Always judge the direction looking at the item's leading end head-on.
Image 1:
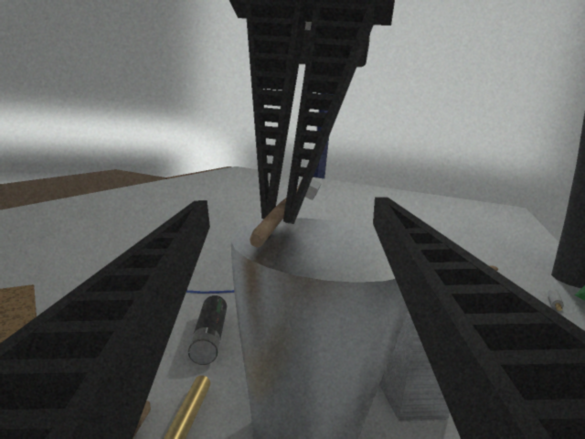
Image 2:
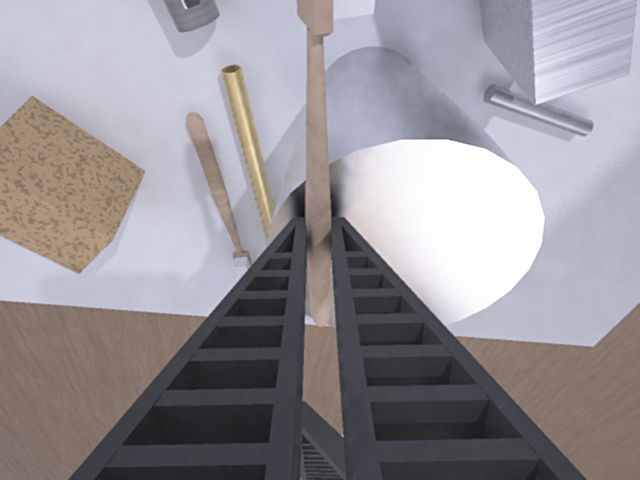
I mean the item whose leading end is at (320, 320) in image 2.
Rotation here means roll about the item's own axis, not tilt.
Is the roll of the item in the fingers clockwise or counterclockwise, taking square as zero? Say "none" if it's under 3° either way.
Clockwise
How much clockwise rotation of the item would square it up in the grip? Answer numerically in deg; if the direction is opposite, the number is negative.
-18
